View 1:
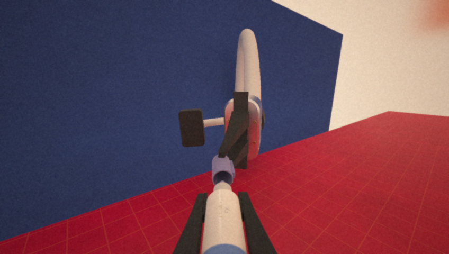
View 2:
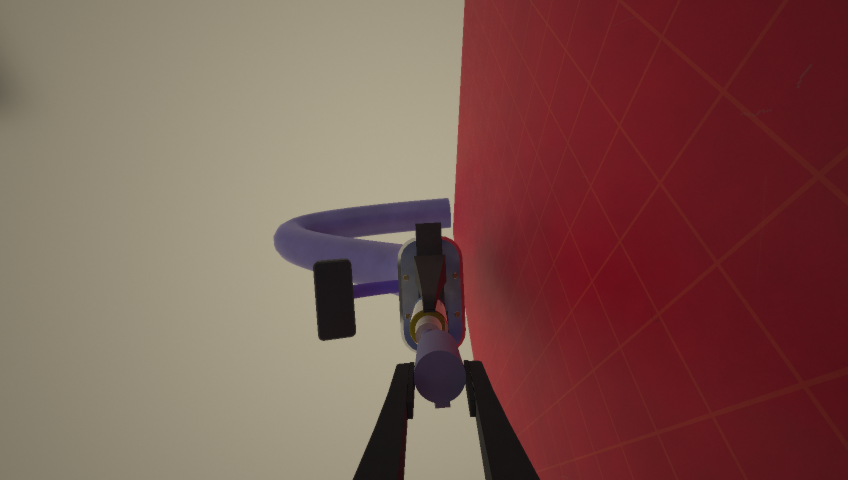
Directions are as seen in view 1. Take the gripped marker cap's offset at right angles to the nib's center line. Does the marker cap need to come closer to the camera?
Yes.

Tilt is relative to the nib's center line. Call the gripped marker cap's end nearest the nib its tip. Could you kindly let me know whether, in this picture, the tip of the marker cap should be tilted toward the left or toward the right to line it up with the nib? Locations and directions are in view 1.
The tip should be tilted toward the left.

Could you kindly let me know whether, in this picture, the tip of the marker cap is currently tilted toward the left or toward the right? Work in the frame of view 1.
The tip is tilted toward the right.

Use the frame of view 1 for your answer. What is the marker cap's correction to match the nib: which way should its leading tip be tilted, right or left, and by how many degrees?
Left, 2 degrees
